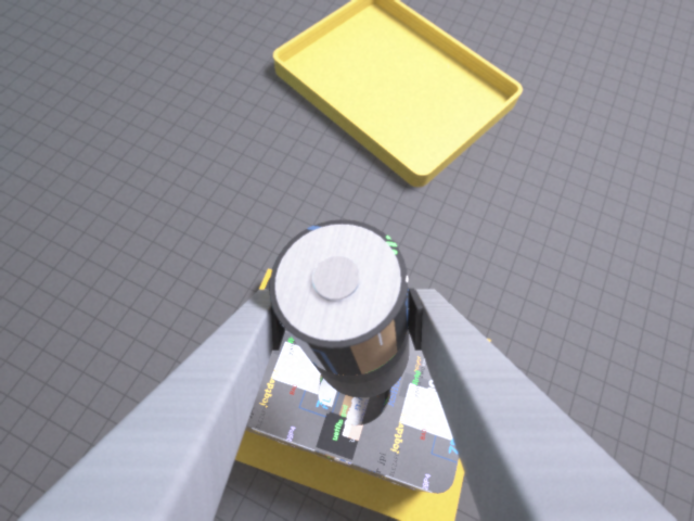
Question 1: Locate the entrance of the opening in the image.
(354, 387)

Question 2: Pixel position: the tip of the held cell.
(362, 349)

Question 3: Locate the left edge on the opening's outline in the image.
(317, 386)

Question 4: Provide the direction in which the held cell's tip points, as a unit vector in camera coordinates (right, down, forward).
[0.12, 0.44, 0.89]

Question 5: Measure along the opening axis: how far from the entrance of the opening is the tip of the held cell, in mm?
Hard to tell from nearly end-on: about 51 to 75 mm. A look from the side would settle it.

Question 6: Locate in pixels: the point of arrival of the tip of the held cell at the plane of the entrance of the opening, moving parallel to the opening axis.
(352, 385)

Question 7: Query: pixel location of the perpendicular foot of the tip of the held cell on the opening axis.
(364, 352)

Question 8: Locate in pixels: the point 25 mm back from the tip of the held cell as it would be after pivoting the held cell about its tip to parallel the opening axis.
(367, 329)

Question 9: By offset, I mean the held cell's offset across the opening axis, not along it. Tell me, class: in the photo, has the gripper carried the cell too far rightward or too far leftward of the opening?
It has carried it too far leftward.

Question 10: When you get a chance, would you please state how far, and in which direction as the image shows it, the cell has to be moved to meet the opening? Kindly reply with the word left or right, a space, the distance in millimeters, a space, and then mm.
right 0.9 mm

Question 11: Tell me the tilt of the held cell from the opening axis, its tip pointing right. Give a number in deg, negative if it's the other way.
9

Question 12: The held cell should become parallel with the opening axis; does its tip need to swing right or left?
Left

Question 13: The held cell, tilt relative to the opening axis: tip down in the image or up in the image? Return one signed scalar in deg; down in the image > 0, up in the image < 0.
1

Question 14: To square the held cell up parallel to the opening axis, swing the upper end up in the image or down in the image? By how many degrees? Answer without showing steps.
1° down

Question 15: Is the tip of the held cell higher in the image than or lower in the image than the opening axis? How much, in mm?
1.0 mm higher

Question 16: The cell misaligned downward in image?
No
